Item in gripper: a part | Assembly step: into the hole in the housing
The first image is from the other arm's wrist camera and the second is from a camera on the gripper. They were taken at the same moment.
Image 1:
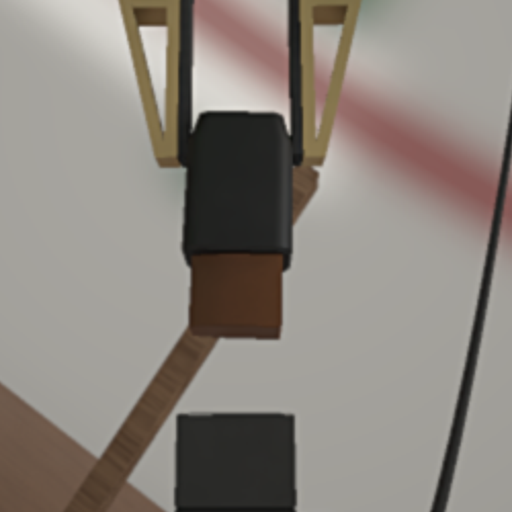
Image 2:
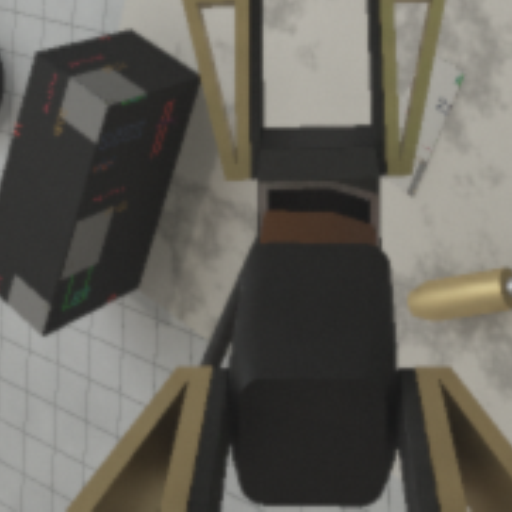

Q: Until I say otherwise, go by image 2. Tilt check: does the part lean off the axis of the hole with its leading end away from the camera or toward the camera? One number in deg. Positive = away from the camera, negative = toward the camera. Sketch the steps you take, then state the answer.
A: Leading end at (319, 255)
30 mm back along its center line: (313, 401)
If it were straight, that would be at (321, 376)
The difference has a component of 25.2 px away from the camera
At about 9.04 px/mm, that's 25.2 / 9.04 = 2.8 mm
Its back end leans asin(2.8 / 30) = 5° that way, so its leading end points toward the camera
=> -5
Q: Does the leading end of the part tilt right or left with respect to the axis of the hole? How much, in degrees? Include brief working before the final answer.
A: Leading end at (319, 255)
30 mm back along its center line: (313, 401)
If it were straight, that would be at (321, 376)
The difference has a component of 8.1 px left
At about 9.17 px/mm, that's 8.1 / 9.17 = 0.9 mm
Its back end leans asin(0.9 / 30) = 2° that way, so its leading end points right
=> 2° right
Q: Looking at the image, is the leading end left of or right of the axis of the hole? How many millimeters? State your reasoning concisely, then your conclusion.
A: Leading end at (319, 255), hole at (319, 232)
Gap along the axis ≈ 12.4 mm
Pushed straight in, it lands at (319, 217)
Its miss has a component of 0.0 px left
Scale that way ≈ 6.83 px/mm
Offset = 0.0 / 6.83 = 0.0 mm
=> 0.0 mm
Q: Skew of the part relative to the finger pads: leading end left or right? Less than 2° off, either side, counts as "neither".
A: neither
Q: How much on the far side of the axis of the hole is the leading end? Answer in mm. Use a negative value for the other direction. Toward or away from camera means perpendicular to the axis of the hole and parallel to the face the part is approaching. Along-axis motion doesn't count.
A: -2.1
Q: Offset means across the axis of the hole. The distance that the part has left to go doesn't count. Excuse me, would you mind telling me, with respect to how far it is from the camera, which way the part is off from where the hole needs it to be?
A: Too near the camera
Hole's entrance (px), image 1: (235, 413)
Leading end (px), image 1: (235, 332)
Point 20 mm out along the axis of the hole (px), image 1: (235, 287)
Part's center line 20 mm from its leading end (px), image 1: (238, 214)
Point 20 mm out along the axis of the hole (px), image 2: (320, 297)
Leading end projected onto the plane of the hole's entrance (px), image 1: (235, 414)
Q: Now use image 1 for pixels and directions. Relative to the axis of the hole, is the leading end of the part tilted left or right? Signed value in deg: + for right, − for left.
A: -2
